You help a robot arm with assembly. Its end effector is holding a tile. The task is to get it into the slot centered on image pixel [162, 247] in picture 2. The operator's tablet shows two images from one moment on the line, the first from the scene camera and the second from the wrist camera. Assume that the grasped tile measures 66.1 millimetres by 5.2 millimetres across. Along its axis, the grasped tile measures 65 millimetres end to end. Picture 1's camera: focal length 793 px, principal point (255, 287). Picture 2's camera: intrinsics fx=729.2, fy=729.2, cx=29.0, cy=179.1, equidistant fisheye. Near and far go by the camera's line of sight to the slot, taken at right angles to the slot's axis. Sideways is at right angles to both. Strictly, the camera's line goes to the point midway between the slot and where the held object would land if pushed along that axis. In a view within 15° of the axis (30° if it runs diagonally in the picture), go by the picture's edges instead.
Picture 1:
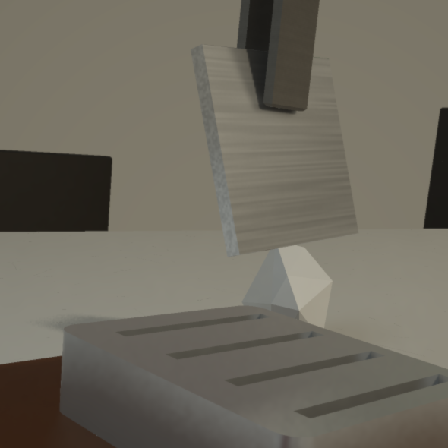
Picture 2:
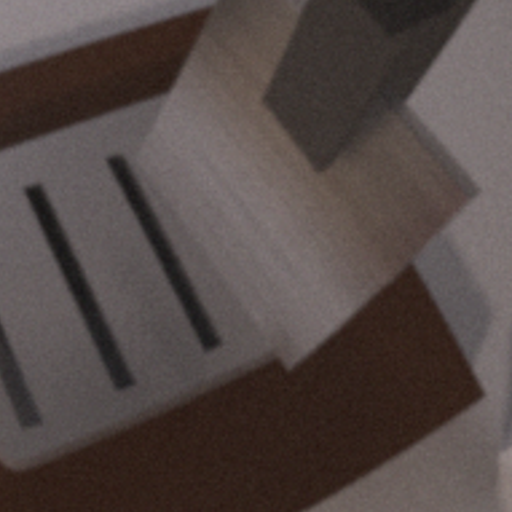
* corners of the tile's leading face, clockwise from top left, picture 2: (136, 159), (151, 154), (302, 362), (288, 371)
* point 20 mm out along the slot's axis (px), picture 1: (257, 285)
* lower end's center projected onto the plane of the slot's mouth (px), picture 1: (288, 337)
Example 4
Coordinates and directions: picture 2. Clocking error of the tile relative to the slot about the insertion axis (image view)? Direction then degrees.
CCW 6 deg
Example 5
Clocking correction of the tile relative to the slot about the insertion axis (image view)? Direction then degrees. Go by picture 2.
CW 6 deg
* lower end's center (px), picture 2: (216, 256)
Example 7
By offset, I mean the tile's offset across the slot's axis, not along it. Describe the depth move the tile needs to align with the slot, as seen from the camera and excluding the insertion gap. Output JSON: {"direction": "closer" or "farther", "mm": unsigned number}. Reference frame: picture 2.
{"direction": "farther", "mm": 11}
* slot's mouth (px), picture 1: (251, 343)
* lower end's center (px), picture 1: (298, 244)
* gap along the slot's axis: 33 mm
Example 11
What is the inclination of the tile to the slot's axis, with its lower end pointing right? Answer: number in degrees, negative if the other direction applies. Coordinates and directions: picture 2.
-6
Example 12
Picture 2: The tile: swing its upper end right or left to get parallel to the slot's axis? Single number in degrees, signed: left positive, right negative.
6
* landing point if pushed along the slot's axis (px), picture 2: (190, 300)
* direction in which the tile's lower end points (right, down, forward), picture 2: [-0.23, 0.62, 0.75]
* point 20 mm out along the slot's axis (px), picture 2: (174, 217)
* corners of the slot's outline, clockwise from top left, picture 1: (165, 354), (312, 331), (324, 335), (177, 359)
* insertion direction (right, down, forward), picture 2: [0.00, 0.48, 0.88]
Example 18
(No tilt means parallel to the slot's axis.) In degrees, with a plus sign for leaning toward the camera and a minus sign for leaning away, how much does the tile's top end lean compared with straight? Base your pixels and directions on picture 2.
-17°
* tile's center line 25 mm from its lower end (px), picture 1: (286, 171)
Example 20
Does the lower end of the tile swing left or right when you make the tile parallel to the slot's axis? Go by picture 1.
left
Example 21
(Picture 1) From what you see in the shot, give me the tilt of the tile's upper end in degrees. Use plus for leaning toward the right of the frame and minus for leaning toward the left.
-16°
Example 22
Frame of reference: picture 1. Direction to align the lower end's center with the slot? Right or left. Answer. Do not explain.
left
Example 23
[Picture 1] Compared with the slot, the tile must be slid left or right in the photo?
Left
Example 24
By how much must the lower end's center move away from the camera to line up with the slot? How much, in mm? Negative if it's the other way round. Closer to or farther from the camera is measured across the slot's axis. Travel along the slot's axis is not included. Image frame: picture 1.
-13
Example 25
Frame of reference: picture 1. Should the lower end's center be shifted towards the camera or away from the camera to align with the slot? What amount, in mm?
13 mm towards
